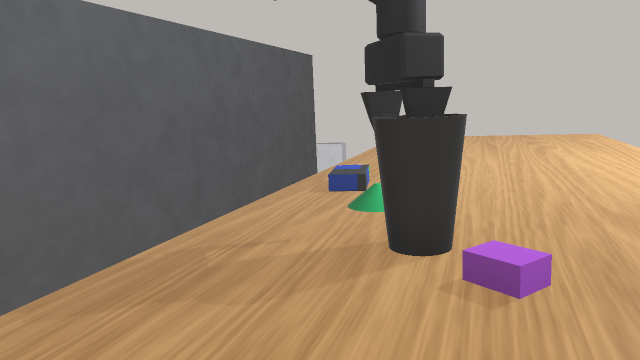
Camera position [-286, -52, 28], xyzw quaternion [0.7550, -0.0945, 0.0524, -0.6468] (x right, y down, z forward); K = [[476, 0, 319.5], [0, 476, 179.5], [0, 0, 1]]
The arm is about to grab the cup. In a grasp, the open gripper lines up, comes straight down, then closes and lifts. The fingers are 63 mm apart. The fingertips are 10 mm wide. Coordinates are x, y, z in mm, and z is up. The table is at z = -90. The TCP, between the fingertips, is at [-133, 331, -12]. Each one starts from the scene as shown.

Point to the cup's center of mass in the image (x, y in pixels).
[419, 184]

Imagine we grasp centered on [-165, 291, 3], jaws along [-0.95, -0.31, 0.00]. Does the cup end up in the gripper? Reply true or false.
true

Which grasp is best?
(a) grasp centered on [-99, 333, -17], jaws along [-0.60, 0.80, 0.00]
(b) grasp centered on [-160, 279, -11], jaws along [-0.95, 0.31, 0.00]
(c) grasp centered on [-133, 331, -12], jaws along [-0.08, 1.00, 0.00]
(c)

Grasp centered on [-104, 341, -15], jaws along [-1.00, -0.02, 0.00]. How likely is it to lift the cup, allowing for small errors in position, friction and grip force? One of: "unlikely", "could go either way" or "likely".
unlikely
